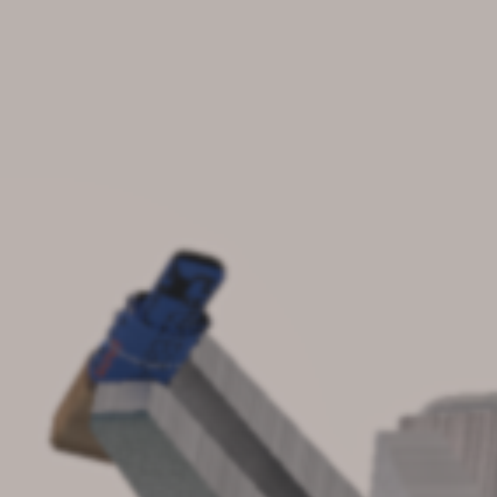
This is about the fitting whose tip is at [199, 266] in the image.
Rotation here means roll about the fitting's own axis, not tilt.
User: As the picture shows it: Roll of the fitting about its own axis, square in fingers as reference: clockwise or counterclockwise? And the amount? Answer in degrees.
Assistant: 3° counterclockwise
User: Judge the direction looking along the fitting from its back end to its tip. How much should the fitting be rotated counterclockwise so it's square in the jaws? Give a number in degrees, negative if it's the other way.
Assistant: +3
